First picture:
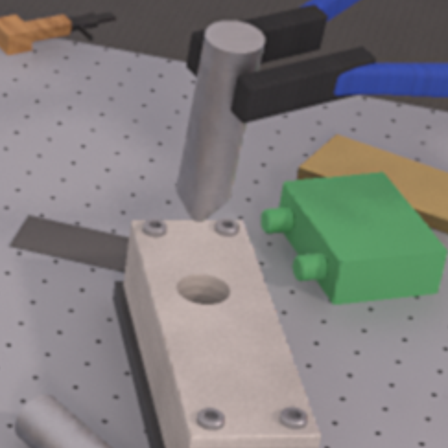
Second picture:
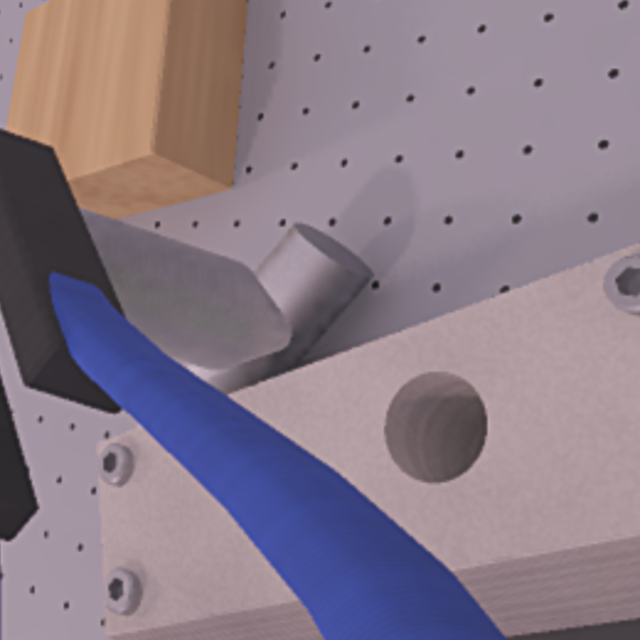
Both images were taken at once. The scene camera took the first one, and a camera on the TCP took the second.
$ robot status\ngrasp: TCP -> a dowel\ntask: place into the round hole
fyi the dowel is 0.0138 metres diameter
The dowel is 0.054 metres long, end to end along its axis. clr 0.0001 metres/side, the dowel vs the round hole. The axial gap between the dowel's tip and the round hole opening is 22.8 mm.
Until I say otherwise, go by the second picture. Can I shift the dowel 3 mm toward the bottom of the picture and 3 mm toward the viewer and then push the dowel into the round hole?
Not yet. Tilt the dowel's tail end 4° toward the top of the picture and 4° toward the viewer, pivoting on its tip. Then make that move, and slide it straight in.
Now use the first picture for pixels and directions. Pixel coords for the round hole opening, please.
(203, 289)
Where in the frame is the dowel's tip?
(198, 217)
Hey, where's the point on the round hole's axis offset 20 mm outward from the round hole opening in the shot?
(213, 224)
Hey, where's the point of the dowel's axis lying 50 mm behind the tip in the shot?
(232, 49)
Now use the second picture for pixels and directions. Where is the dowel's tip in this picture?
(279, 334)
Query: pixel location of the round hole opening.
(434, 426)
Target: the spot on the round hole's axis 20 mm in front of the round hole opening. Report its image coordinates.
(306, 372)
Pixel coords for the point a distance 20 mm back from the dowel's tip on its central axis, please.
(136, 286)
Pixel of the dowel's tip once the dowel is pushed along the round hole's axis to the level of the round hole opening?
(422, 395)
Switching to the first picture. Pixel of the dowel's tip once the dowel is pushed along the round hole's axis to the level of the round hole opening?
(187, 290)
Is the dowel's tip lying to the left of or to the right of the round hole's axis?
left
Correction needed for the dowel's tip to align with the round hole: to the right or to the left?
right
